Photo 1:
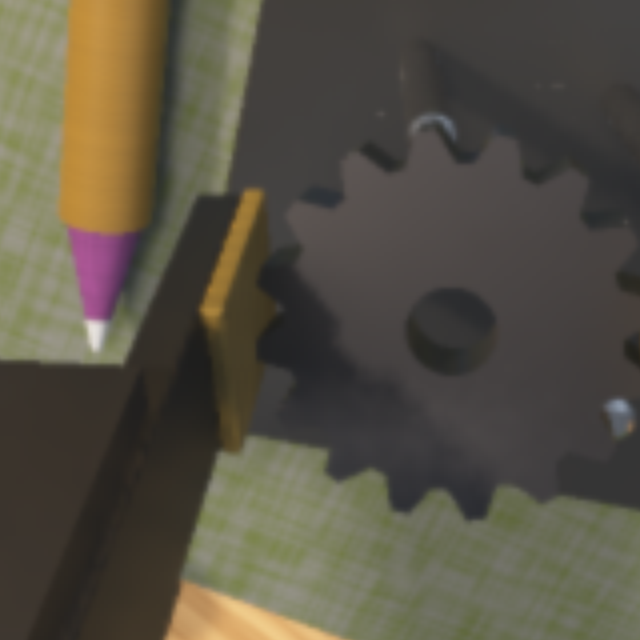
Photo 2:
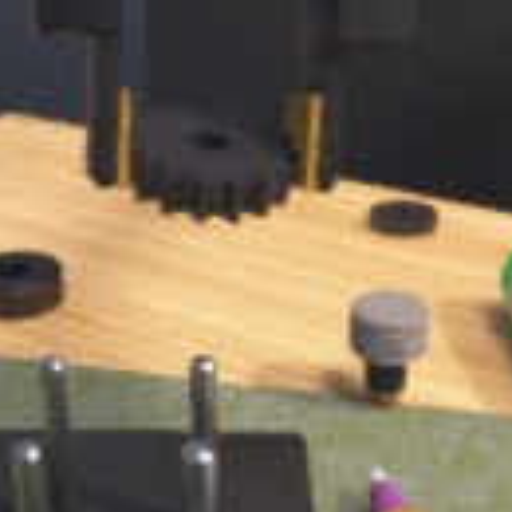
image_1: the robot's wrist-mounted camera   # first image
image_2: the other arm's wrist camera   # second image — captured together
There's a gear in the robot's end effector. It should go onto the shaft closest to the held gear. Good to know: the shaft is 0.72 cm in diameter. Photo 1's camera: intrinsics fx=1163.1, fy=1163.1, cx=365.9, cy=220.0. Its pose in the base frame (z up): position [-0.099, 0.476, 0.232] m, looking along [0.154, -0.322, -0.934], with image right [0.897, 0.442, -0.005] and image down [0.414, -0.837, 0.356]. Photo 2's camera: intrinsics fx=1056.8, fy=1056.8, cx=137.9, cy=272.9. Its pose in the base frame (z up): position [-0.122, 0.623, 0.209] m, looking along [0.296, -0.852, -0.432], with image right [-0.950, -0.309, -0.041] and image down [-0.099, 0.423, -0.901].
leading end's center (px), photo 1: (455, 306)
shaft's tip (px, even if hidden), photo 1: (432, 140)
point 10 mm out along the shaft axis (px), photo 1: (435, 162)
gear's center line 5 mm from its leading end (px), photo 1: (453, 322)
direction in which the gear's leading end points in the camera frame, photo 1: [0.12, -0.19, 0.97]
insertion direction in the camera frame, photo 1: [0.00, -0.36, 0.93]
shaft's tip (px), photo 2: (199, 447)
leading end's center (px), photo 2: (203, 177)
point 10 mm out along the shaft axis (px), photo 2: (198, 409)
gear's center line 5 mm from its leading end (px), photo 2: (207, 154)
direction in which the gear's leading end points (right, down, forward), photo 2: [-0.10, 0.82, 0.56]
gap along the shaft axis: 64.9 mm
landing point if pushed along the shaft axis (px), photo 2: (208, 458)
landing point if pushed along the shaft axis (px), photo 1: (425, 111)

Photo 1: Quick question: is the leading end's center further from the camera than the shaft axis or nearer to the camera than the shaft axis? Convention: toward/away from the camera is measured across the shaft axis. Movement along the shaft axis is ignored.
nearer

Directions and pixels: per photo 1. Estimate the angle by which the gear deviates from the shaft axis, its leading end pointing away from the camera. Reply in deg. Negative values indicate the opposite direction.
10.8

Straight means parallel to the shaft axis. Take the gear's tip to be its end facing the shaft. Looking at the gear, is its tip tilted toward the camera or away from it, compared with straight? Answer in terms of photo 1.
away

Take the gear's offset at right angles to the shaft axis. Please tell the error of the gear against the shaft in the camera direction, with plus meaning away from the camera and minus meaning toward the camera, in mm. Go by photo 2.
-4.0 mm
